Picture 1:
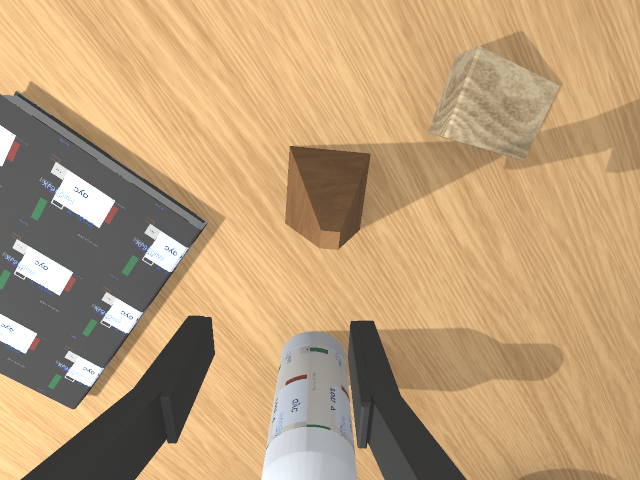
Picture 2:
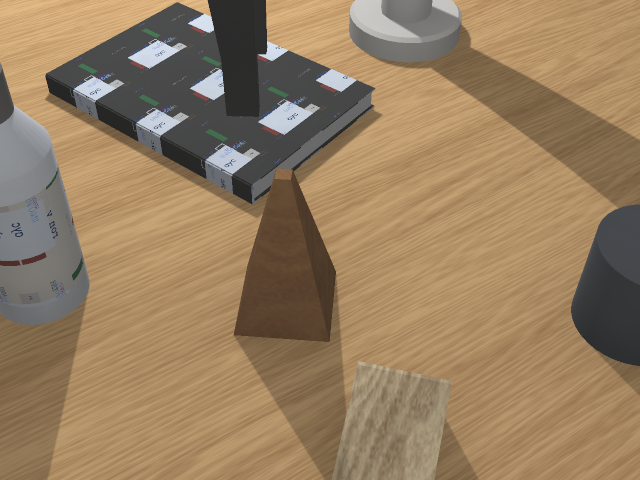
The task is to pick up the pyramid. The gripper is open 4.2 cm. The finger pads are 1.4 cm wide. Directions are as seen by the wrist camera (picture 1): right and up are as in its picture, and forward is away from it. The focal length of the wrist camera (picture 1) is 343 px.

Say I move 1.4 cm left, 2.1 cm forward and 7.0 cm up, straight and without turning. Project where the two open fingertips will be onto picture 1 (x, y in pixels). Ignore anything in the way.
[195, 131] and [307, 135]

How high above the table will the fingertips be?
9.2 cm

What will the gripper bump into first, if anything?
Nothing

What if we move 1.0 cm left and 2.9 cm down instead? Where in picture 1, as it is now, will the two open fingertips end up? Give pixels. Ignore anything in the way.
[182, 428] and [317, 431]

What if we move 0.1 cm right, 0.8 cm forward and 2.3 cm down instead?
[223, 396] and [348, 399]
